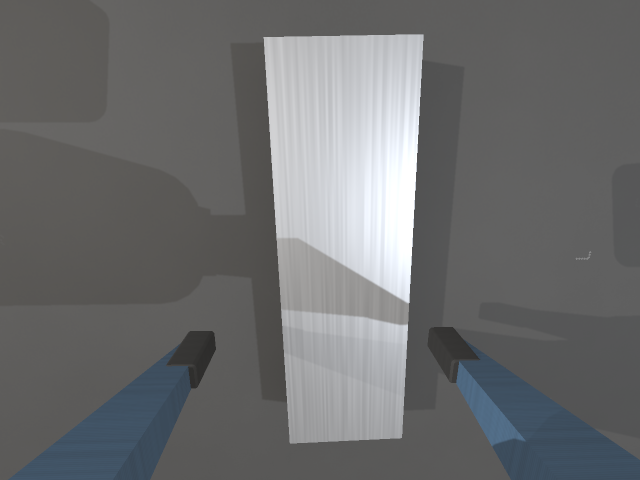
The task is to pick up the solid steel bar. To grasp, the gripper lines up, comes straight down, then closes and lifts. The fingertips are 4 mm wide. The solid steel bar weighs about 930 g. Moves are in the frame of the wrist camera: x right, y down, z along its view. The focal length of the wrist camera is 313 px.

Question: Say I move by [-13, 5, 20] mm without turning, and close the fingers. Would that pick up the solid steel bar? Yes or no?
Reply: No
